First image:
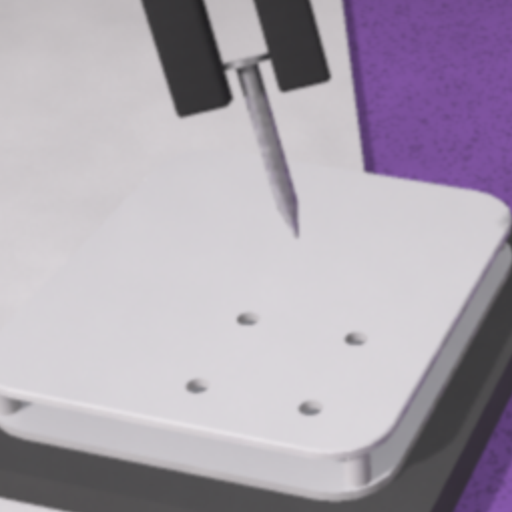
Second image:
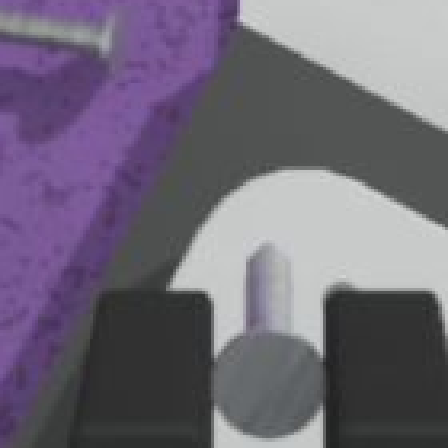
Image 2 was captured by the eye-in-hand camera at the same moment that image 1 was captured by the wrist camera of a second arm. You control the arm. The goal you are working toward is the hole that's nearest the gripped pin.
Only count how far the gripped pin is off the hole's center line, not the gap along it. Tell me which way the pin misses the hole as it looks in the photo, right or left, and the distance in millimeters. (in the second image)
Left, 1.1 millimeters
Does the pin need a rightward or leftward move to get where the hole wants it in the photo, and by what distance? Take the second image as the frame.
Rightward, 1.1 mm
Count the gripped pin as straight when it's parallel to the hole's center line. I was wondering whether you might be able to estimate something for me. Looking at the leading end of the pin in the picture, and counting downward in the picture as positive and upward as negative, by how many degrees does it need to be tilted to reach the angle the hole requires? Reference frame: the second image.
+24°
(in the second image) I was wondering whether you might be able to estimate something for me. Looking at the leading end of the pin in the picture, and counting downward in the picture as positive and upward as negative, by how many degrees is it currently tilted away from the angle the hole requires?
-24°
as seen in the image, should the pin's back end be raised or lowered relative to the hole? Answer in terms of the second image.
it should be raised.
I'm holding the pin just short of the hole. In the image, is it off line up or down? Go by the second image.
up
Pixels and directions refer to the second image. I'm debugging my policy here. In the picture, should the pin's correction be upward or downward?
Downward
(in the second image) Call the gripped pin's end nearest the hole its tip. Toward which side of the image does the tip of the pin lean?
Left
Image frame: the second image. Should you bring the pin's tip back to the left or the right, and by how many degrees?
The right, 9°
